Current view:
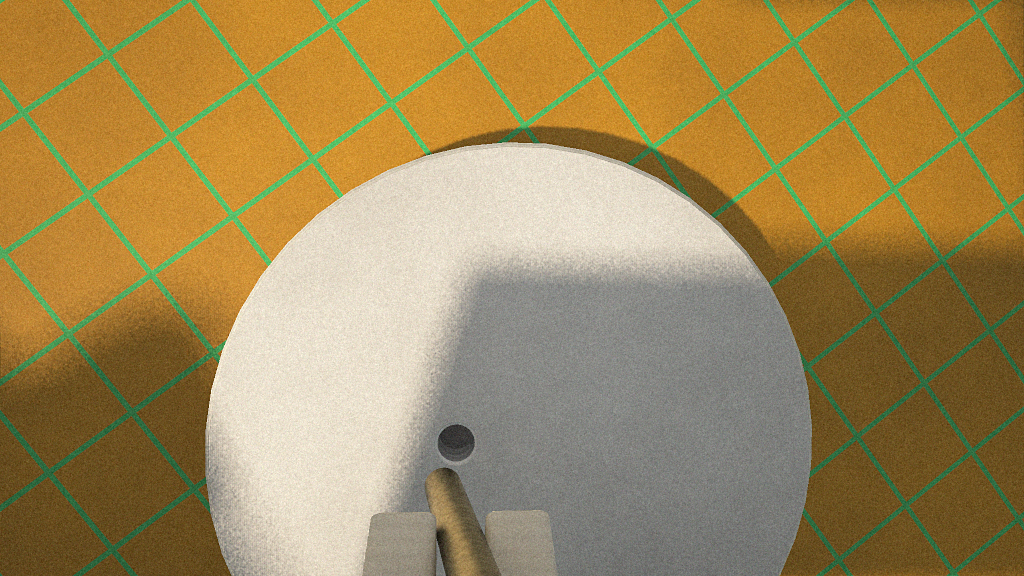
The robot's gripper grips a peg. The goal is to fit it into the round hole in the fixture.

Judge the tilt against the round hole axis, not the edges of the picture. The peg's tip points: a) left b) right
a
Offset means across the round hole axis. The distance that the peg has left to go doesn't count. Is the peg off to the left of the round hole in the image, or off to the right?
It's off to the left.
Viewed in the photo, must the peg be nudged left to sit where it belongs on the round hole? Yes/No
No
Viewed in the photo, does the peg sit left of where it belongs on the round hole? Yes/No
Yes
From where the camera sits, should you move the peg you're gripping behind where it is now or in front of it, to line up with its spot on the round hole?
In front
